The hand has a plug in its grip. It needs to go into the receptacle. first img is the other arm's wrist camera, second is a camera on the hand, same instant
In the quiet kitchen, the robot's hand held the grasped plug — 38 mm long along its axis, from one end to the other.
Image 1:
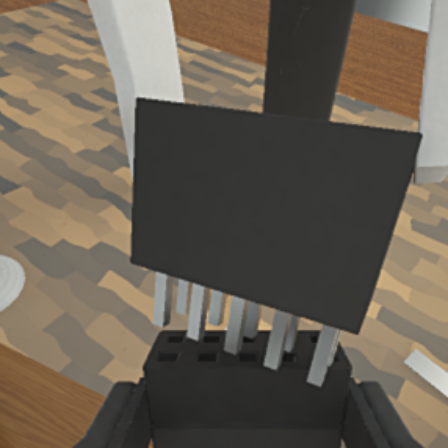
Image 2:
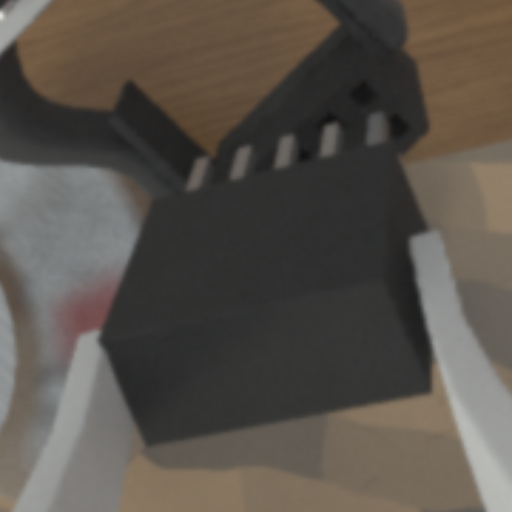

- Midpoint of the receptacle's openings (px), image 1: (247, 346)
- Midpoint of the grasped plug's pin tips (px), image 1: (241, 342)
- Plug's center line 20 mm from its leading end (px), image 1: (259, 240)
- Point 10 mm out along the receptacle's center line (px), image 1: (247, 302)
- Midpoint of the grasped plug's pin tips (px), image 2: (299, 162)
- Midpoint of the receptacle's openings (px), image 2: (315, 174)
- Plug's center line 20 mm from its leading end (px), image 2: (281, 256)
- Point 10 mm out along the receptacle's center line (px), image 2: (315, 212)
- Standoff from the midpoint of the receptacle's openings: 4 mm
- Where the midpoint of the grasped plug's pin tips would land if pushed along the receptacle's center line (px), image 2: (299, 149)
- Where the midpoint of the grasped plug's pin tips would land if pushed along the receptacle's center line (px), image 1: (241, 358)
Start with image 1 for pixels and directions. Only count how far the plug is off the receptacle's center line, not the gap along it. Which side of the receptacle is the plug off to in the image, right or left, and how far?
Left, 1 mm
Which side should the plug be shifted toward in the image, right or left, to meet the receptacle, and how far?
Right, 1 mm
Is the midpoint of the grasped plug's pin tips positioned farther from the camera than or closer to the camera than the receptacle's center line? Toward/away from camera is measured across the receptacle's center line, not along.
Closer
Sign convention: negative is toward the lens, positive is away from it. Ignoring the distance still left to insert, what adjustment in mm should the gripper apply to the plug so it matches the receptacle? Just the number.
5
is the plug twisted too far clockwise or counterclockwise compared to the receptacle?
clockwise
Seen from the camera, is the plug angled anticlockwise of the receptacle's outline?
No
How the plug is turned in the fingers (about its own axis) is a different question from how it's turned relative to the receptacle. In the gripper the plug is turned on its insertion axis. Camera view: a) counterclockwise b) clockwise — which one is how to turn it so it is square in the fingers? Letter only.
b
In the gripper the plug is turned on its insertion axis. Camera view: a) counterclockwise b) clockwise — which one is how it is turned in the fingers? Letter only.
a
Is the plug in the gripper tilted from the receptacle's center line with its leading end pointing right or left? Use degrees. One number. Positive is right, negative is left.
-9
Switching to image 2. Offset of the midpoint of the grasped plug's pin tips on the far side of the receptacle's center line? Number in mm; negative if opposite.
-4
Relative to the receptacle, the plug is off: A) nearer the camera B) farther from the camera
A
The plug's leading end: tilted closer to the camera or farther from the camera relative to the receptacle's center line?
Closer
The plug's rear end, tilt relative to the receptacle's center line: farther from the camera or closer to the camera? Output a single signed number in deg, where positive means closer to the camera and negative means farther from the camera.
-7
